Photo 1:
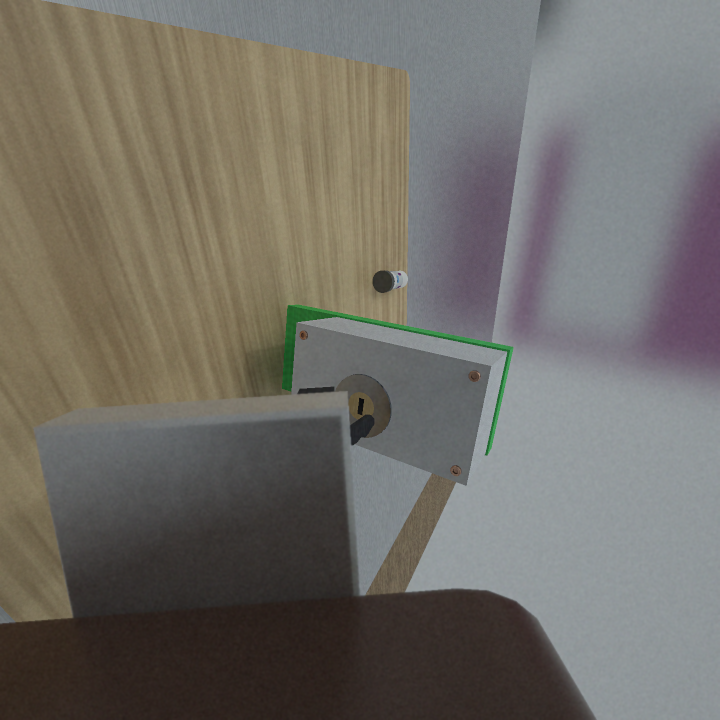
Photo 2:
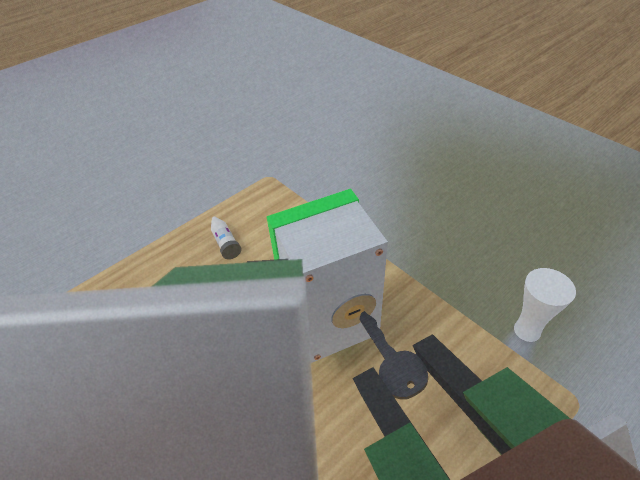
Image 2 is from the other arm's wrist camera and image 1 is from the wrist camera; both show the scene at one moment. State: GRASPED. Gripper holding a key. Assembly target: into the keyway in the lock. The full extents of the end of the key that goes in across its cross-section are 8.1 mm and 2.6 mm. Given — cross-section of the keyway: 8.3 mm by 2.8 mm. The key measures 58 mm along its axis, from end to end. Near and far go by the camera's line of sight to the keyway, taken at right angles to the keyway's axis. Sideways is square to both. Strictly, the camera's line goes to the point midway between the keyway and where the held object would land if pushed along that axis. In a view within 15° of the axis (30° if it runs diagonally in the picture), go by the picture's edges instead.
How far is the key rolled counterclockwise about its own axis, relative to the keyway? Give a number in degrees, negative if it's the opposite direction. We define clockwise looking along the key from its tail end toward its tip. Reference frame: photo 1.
11
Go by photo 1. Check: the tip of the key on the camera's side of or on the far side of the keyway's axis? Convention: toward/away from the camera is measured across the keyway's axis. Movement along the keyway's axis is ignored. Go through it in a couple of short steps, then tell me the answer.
Photo 1: tip at (372, 421), keyway at (360, 406)
Photo 2: tip at (363, 313), keyway at (354, 312)
Let g be the gap along the axis, d the offset away from photo 1's camera, and s the offset downward in photo 1
s ≈ 8.3 mm
In photo 1 it looks -1.3 mm out along the axis: 0.56 g + 0.83 d - 0.03 s = -1.3
In photo 2 it looks 3.0 mm out along the axis: 0.87 g + 0.45 d - 0.22 s = 3.0
Solving: g = 9.5 mm, d = -7.7 mm
=> Camera's side
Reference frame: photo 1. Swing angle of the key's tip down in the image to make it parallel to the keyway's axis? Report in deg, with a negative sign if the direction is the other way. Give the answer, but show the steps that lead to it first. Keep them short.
Tip at (372, 421)
10 mm back along its center line: (361, 428)
If it were straight, that would be at (361, 428)
The difference has a component of 0.9 px down in the image
At about 2.4 px/mm, that's 0.9 / 2.4 = 0.4 mm
Its tail end leans asin(0.4 / 10) = 2° that way, so its tip points up in the image
=> 2
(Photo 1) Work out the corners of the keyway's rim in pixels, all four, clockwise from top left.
(359, 397), (364, 399), (362, 415), (357, 413)
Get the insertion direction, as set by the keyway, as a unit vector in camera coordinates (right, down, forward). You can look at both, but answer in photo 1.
[0.49, -0.17, 0.86]
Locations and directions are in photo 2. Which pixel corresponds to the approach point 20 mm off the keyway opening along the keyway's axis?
(369, 337)
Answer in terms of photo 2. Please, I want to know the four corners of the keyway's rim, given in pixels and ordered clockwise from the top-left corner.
(348, 313), (360, 308), (360, 311), (348, 315)
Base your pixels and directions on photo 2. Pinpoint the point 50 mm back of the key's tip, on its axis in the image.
(408, 381)
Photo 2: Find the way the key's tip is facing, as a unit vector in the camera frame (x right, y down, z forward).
[-0.42, -0.63, 0.65]
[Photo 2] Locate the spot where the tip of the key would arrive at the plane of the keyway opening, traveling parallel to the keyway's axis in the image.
(356, 301)
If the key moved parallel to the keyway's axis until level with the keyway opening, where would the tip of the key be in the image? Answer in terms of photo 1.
(381, 415)
